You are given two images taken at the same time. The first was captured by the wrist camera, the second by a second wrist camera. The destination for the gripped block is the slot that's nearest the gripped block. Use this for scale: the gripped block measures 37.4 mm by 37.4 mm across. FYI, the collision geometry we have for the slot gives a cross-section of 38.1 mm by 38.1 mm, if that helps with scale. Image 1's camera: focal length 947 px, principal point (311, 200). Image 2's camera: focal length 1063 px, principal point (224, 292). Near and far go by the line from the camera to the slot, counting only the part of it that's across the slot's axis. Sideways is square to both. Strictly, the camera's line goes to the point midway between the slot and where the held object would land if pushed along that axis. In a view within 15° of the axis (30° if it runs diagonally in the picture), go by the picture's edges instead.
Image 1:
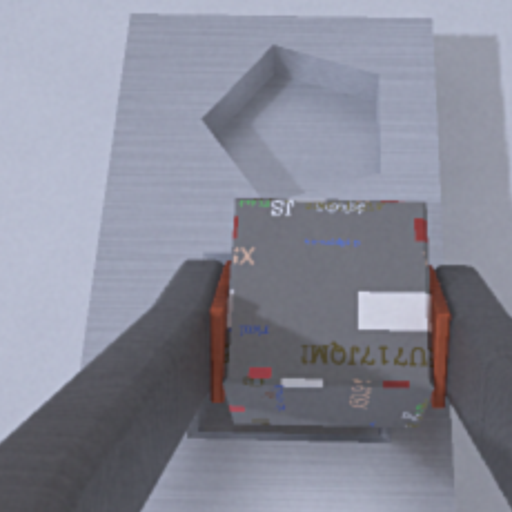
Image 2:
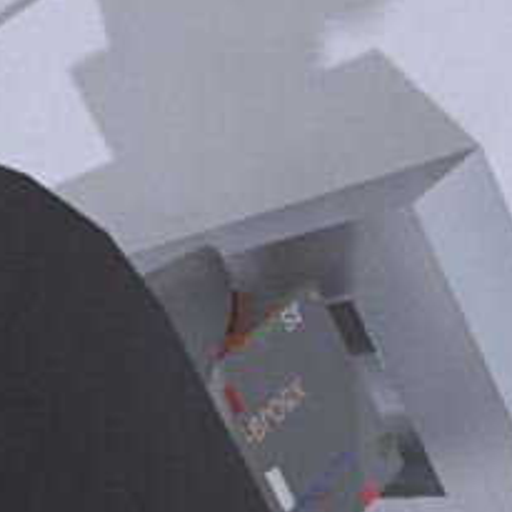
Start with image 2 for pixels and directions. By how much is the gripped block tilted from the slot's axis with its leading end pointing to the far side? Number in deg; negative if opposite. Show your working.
If it were straight, the gripped block would be seen about 51° from end-on
It's seen about 51° from end-on
Its back end leans 51 - 51 = 0°
So: 0

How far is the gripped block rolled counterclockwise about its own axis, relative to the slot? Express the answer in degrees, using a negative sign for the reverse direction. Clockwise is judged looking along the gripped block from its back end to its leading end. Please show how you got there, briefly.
Across its leading end, its midline runs from (244, 299) to (327, 461)
Matched to the slot, that would run from (244, 299) to (327, 461)
So it's rolled about 0°
So: 0

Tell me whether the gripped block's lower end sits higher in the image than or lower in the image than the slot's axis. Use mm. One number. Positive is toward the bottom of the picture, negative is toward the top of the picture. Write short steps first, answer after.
Leading end at (287, 381), slot at (313, 407)
Gap along the axis ≈ 3.1 mm
Pushed straight in, it lands at (296, 373)
Its miss has a component of 36.1 px toward the top of the picture
Scale that way ≈ 5.32 px/mm
Offset = 36.1 / 5.32 = 6.8 mm
So: -6.8
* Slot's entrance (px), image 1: (292, 343)
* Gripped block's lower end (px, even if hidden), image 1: (327, 339)
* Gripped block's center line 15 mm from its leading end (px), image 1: (328, 313)
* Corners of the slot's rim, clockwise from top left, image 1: (210, 260), (379, 264), (382, 433), (197, 429)
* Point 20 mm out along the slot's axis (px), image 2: (251, 467)
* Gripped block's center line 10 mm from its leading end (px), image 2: (255, 410)
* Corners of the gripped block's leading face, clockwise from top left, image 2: (183, 312), (315, 283), (400, 457), (263, 465)
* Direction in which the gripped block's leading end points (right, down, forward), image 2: [0.60, -0.47, 0.64]
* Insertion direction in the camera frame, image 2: [0.60, -0.47, 0.64]
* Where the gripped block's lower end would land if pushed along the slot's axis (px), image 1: (327, 344)
